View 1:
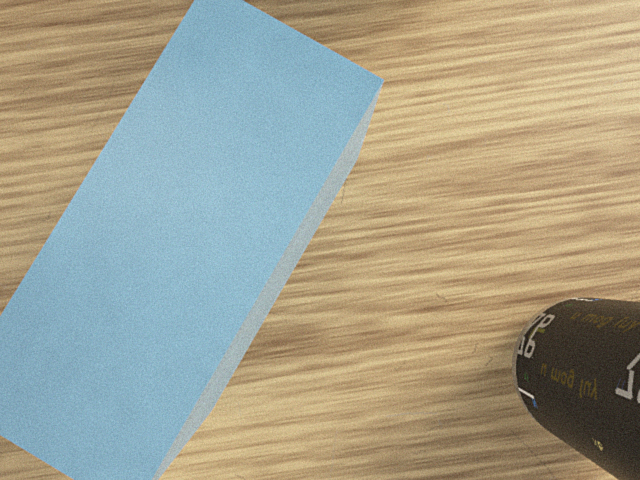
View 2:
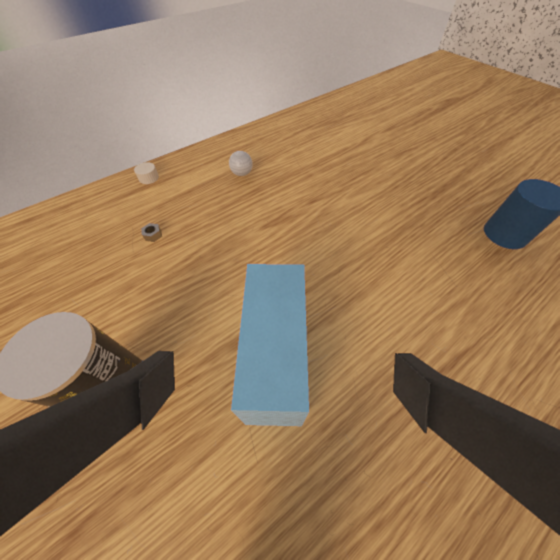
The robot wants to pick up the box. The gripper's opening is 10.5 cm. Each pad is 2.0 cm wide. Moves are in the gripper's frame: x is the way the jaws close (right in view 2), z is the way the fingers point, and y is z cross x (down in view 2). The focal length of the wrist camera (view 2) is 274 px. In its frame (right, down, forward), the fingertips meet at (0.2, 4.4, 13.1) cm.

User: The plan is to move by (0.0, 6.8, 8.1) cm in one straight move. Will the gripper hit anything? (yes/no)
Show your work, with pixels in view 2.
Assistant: Path of the gripper's tip: (283, 371) to (283, 408)
Height above the table: 18.6 cm to 8.0 cm
Nothing is in the way.
Answer: no

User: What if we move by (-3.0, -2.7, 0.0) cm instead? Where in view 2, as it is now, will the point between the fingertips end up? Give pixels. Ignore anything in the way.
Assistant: (219, 314)

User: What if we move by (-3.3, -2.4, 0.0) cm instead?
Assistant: (214, 321)

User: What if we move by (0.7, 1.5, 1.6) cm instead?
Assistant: (296, 384)

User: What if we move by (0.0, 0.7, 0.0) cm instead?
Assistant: (283, 384)
